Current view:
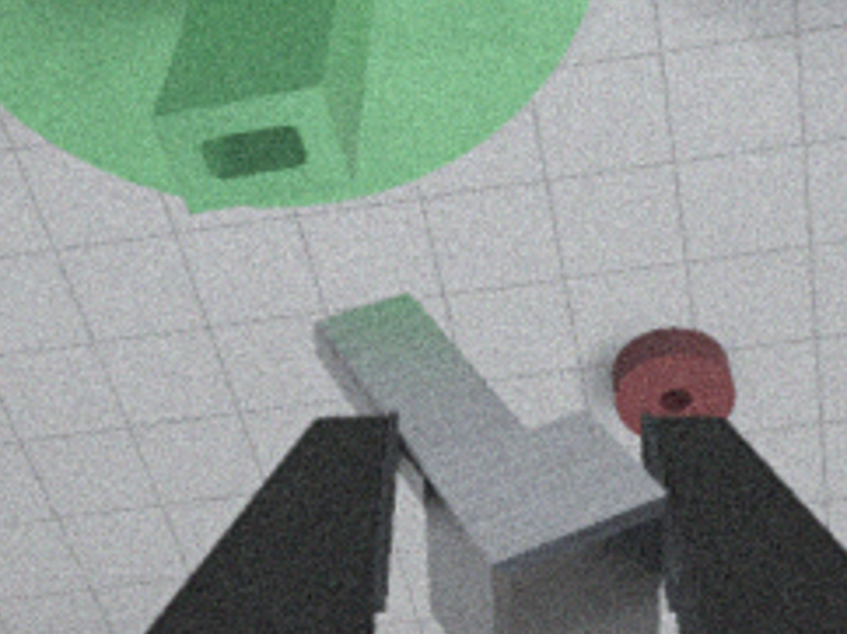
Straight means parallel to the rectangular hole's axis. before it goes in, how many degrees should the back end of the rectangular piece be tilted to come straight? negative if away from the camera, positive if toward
-12°
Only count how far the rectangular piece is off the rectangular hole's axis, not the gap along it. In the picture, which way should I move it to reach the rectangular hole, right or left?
left
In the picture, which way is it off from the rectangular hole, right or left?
right
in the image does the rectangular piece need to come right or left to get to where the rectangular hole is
left
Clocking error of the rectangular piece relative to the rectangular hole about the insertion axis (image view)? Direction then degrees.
CW 12 deg
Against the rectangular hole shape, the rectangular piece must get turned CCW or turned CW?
CCW
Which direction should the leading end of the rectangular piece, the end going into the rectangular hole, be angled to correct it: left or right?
right
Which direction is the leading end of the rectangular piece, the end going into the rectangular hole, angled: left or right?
left
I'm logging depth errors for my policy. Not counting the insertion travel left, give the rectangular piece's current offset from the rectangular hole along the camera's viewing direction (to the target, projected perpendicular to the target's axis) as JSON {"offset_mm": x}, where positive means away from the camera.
{"offset_mm": -6.6}
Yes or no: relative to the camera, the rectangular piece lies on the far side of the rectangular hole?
No
